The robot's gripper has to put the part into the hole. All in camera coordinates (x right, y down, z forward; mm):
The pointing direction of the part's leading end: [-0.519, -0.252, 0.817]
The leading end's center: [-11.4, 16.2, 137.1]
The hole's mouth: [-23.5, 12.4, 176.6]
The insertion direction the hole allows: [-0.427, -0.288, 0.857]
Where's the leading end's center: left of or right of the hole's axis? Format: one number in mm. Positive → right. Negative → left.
-5.6
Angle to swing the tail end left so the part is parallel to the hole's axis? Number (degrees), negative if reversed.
6
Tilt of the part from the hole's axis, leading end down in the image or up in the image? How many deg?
Down, 1 degree
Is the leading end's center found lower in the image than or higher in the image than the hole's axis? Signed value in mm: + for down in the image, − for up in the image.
-9.0
